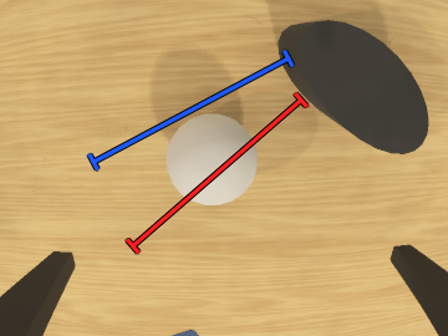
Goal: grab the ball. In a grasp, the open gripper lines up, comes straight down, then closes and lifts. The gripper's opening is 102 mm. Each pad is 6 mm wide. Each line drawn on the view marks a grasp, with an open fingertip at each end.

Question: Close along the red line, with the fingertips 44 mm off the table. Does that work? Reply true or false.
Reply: false
